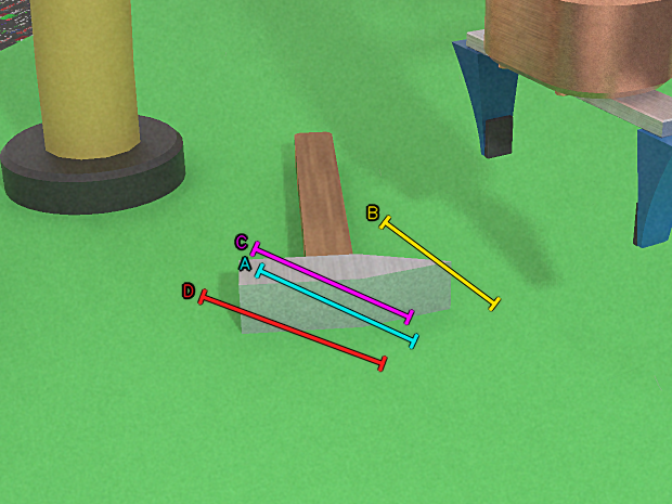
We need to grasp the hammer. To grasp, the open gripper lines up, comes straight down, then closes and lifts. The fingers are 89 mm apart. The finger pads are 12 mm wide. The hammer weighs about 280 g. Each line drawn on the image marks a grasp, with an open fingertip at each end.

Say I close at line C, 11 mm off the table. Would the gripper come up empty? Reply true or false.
false
